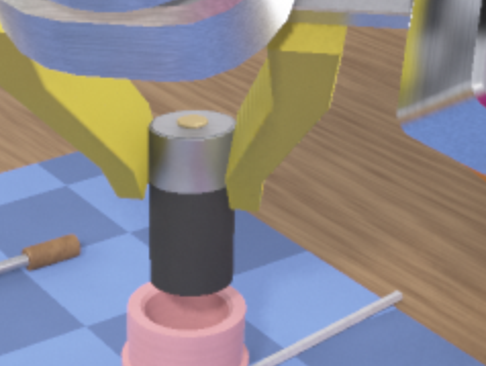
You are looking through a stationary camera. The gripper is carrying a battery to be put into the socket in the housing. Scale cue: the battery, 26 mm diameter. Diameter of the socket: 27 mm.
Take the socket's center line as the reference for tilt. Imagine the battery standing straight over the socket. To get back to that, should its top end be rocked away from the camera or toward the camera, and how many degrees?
Toward the camera, 5 degrees.
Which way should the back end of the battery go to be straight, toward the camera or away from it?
Toward the camera, by 5°.
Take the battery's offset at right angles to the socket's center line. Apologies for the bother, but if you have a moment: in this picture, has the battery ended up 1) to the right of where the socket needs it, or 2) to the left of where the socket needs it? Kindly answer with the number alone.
1
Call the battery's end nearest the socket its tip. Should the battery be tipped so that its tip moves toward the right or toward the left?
Its tip should move toward the left.
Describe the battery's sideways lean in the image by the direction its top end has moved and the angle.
Left, 2°
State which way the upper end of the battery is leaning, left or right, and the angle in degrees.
Left, 2 degrees
